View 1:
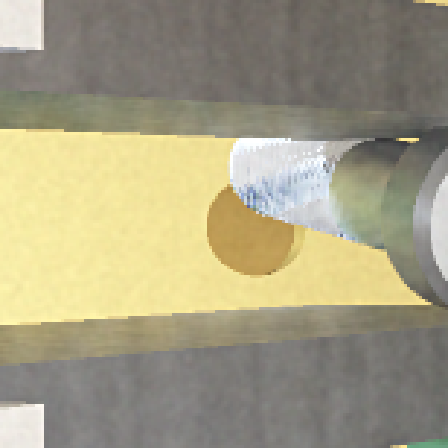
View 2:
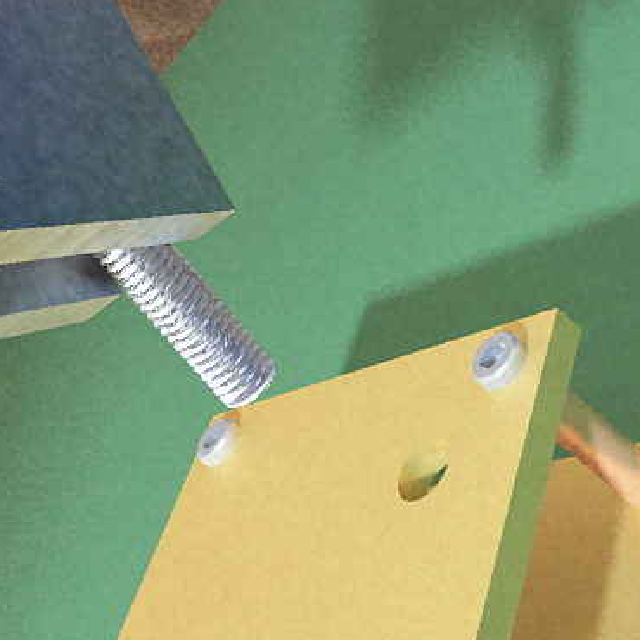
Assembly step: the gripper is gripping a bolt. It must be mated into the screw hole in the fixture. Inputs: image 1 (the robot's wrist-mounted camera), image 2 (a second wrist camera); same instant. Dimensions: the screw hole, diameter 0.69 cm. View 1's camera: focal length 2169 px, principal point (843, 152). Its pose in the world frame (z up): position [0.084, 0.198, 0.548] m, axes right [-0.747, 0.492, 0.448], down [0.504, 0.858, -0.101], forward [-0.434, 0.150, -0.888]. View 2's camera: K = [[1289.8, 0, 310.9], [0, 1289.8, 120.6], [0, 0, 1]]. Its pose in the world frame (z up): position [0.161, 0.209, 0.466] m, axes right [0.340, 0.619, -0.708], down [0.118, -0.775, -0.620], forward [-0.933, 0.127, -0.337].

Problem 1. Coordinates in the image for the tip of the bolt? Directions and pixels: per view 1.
(275, 166)
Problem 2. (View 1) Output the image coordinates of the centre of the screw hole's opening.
(256, 226)
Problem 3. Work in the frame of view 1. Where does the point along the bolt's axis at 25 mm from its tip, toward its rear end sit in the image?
(420, 201)
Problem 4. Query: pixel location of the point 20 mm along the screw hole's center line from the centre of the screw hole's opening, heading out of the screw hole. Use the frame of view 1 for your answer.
(324, 203)
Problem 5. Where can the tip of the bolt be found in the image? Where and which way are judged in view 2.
(250, 385)
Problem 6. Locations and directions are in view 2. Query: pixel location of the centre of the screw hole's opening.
(423, 469)
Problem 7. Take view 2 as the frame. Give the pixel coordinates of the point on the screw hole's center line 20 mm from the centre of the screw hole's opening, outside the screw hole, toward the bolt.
(276, 355)
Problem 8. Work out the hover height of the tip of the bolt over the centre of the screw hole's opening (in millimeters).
21.0 mm
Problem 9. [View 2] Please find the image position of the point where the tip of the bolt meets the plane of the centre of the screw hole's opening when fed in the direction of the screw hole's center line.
(408, 505)
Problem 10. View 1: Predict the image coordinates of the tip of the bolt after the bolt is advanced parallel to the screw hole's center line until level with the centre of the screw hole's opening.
(210, 195)
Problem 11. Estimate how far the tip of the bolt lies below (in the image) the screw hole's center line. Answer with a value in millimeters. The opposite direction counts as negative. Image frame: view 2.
3.6
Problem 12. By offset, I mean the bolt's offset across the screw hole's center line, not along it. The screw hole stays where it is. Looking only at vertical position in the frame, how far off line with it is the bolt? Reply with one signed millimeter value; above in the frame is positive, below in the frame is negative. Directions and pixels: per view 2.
-3.6 mm
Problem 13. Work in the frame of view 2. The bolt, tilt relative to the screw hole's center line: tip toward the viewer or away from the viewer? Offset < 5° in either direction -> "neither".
neither
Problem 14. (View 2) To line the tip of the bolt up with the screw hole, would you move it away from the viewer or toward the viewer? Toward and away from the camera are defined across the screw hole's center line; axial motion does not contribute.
away
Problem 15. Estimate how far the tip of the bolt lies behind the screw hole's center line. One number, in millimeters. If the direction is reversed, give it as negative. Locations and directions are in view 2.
-1.4
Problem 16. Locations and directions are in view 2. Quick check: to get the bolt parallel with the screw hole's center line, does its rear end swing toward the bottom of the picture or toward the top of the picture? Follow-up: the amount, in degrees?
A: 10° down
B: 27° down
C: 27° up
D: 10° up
A
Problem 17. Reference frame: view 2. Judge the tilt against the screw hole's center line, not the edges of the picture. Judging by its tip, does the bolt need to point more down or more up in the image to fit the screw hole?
up
